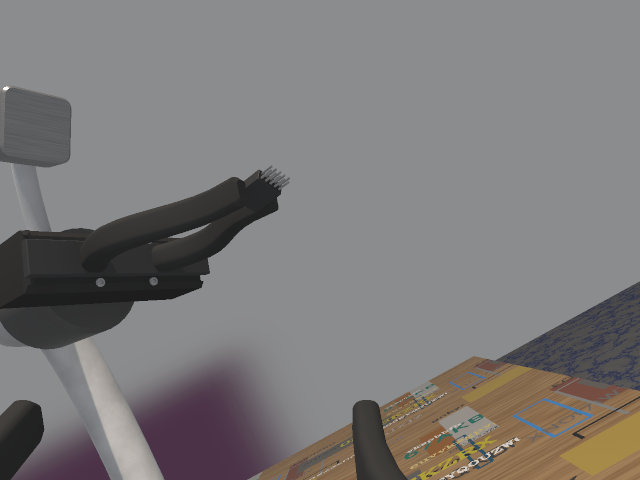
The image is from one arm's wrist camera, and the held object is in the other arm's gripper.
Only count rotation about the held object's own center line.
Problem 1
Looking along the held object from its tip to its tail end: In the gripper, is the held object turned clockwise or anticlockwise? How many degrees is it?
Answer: 29° clockwise

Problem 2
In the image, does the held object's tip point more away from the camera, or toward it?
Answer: toward
